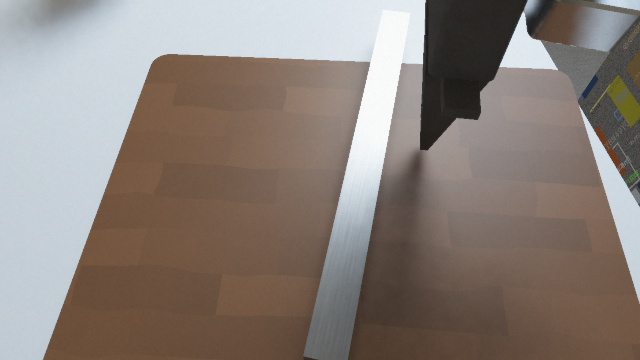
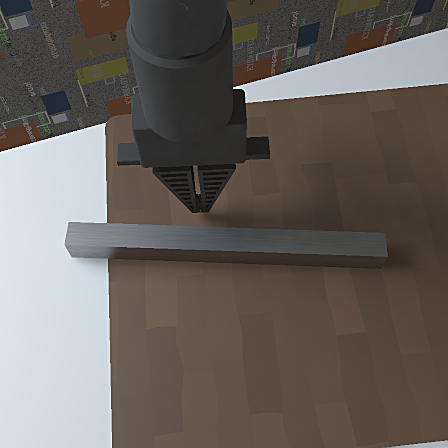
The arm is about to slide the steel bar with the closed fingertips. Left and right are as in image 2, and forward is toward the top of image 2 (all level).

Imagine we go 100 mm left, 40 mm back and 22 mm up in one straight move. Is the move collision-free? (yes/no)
no
